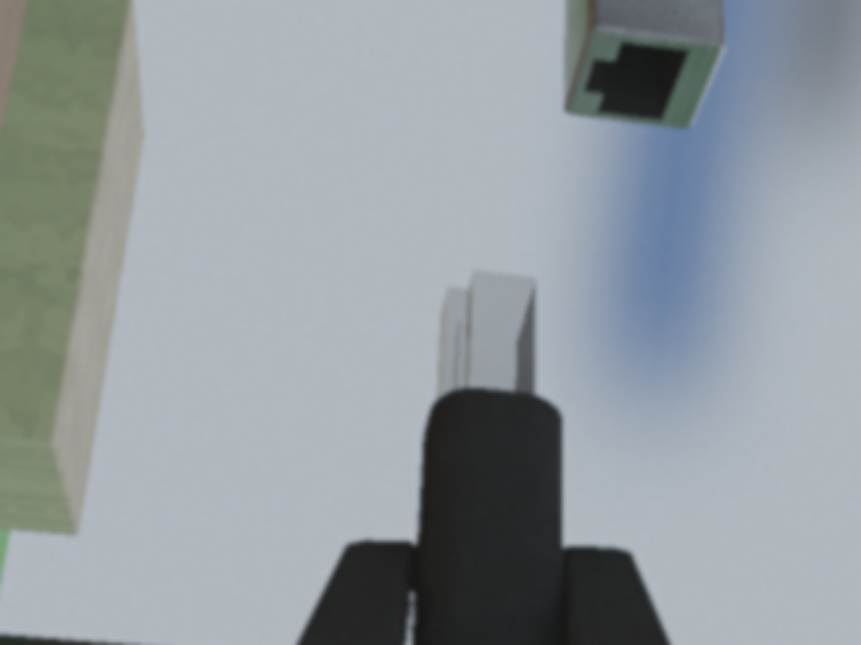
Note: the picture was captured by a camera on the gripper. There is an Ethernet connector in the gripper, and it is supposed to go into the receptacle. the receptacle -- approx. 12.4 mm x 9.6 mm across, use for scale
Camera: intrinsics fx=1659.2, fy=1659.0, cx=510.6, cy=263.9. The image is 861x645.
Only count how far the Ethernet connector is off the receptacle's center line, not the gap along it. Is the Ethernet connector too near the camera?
No
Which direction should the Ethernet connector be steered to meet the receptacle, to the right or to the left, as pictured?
It should be steered to the right.
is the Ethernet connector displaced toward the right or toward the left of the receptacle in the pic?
toward the left
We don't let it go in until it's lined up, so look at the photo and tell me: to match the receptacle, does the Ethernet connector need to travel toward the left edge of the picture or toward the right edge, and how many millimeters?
Toward the right edge, 15.4 mm
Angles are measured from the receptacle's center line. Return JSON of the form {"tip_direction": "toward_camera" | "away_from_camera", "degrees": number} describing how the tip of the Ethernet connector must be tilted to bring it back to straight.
{"tip_direction": "toward_camera", "degrees": 6}
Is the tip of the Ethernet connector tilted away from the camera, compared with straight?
Yes
